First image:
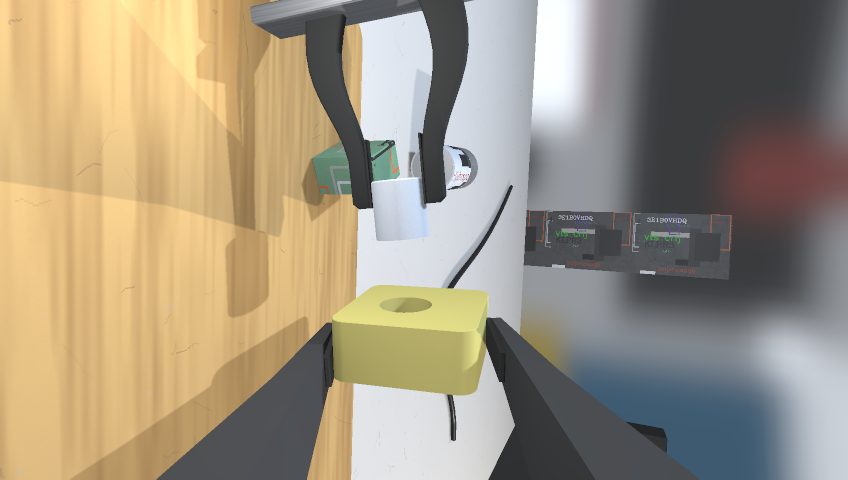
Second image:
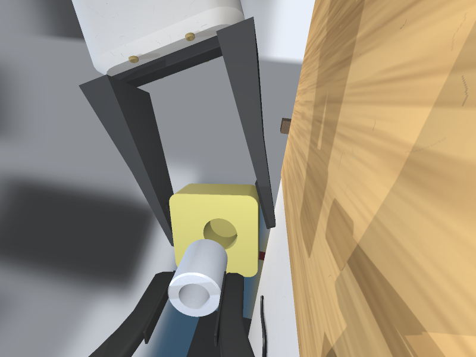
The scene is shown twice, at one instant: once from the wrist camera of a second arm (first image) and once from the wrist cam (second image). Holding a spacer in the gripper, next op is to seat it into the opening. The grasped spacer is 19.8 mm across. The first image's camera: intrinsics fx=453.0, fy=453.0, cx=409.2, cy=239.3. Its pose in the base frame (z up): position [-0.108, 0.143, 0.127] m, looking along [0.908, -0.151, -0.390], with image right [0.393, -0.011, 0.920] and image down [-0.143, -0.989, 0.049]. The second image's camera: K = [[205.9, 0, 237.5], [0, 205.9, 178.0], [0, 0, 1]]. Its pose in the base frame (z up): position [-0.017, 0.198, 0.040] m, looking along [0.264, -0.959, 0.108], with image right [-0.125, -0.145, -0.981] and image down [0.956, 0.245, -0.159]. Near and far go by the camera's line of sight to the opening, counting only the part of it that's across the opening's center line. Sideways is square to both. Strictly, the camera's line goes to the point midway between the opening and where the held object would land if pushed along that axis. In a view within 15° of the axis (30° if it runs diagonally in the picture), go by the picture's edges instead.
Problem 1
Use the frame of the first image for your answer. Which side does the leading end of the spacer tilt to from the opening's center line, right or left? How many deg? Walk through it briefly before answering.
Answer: Leading end at (402, 237)
20 mm back along its center line: (397, 183)
If it were straight, that would be at (402, 183)
The difference has a component of 4.5 px left
At about 2.71 px/mm, that's 4.5 / 2.71 = 1.7 mm
Its back end leans asin(1.7 / 20) = 5° that way, so its leading end points right
So: right, 5 degrees
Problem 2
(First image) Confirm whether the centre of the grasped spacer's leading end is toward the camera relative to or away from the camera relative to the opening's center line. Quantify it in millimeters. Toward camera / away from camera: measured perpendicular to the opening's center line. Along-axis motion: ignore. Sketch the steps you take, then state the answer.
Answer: The first image: leading end at (402, 237), opening at (405, 304)
The second image: leading end at (206, 257), opening at (220, 234)
Let g be the gap along the axis, d the offset away from the first image's camera, and s the offset to the right in the first image
s ≈ -0.8 mm
In the first image it looks 24.9 mm out along the axis: 0.96 g + 0.29 d = 24.9
In the second image it looks -1.3 mm across the axis (right is positive): 0.64 d - 0.77 s = -1.3
Solving: g = 26.8 mm, d = -3.0 mm
So: toward, 3.0 mm
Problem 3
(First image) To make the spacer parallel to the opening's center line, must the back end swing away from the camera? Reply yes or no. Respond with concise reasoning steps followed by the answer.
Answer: If it were straight, the spacer would be seen about 82° from end-on
It's seen about 85° from end-on
Its back end leans 85 - 82 = 3° away from the camera, so its leading end points toward the camera
So: no
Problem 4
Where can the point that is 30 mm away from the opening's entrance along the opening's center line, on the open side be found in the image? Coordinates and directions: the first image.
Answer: (405, 228)
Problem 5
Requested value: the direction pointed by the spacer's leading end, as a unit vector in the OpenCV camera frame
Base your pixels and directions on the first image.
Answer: [0.09, 0.99, 0.10]
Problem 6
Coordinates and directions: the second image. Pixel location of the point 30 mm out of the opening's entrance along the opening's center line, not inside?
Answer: (204, 268)
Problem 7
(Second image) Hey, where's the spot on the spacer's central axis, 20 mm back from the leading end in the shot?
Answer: (195, 293)
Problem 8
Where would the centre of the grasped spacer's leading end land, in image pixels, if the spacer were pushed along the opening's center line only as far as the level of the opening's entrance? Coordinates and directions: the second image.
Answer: (219, 229)
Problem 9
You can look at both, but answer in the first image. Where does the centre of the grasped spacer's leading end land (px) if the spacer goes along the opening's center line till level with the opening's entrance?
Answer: (403, 306)
